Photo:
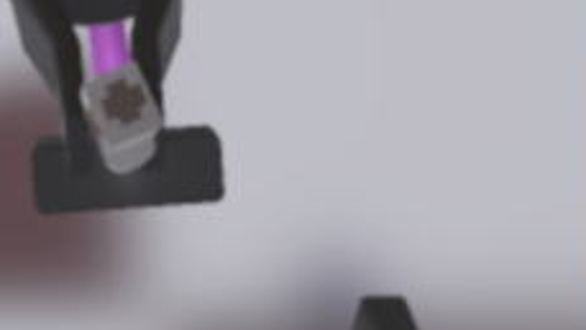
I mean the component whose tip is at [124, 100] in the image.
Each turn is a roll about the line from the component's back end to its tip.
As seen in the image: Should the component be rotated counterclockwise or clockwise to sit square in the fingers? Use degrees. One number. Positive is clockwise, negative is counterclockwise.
+19.4
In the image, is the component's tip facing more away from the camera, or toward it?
Toward
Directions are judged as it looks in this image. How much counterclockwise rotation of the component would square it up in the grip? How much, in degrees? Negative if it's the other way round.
-19.4
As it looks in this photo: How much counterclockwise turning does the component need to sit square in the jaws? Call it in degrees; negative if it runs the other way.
-19.4
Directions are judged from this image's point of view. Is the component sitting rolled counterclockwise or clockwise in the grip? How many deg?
Counterclockwise, 19.4°
